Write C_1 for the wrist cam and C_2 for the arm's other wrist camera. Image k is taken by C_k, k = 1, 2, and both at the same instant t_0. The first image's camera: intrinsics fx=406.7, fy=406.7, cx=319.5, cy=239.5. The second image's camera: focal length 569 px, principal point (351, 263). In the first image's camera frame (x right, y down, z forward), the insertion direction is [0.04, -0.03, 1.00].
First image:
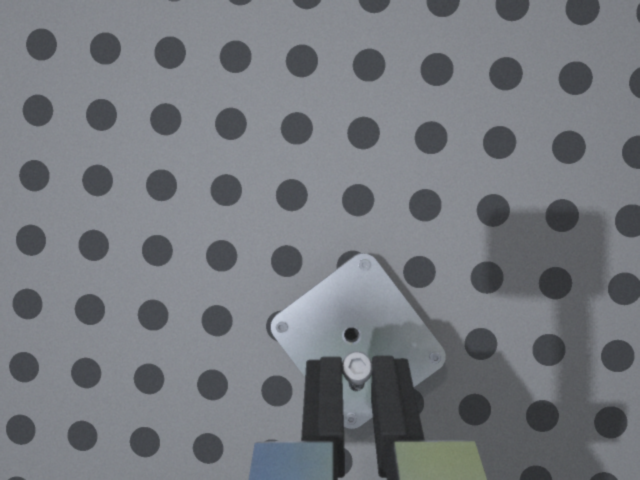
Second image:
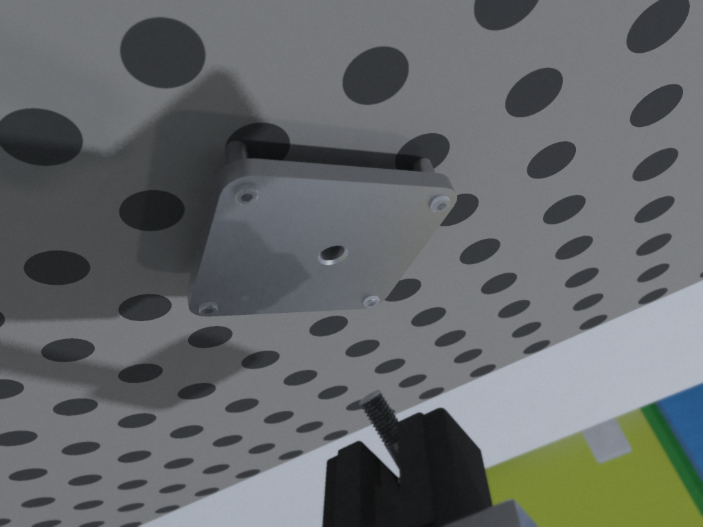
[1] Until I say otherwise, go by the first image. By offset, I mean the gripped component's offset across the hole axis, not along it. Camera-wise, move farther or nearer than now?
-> Nearer

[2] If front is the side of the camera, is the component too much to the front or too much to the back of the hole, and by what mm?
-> Too much to the back, 5.2 mm.

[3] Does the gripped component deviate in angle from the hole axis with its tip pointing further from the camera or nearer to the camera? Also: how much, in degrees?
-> Further, 33°

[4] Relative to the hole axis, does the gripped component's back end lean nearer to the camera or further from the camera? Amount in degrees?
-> Nearer, 33°
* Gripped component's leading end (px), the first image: (356, 382)
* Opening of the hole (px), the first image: (351, 335)
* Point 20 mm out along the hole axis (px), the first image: (353, 348)
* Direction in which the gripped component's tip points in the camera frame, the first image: [0.07, 0.51, 0.86]
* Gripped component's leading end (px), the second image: (369, 396)
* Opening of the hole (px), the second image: (333, 255)
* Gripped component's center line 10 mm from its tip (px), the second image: (392, 433)
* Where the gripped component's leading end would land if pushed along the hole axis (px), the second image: (323, 248)
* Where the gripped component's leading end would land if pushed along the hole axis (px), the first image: (351, 346)
